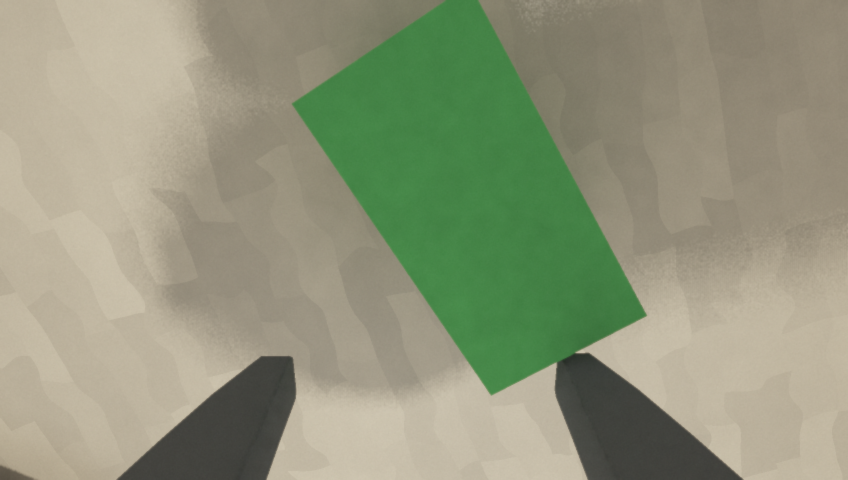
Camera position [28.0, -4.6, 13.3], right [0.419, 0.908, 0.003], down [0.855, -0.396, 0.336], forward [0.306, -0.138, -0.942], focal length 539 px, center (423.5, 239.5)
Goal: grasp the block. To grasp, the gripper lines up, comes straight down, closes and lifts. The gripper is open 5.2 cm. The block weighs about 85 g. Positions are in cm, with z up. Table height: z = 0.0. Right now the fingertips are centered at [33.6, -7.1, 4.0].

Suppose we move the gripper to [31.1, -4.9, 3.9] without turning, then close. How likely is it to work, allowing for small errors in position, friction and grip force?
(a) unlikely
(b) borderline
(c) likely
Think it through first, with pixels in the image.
Open fingertips: [334, 223] and [620, 220]
Their height above the table: 3.9 cm
Way in: clear.
The fingers overlap it by 0.7 cm from their tips.
Width at the pads: 4.2 cm
Once gripped, the pads press on it about 15° from head-on.
Weight: about 85 g
Center of mass: [470, 184], 0.4 cm horizontally from the middle of where it's gripped
The pads can hold that.
Answer: c

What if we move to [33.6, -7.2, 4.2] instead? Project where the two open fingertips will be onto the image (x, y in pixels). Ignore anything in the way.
[286, 383] and [551, 380]
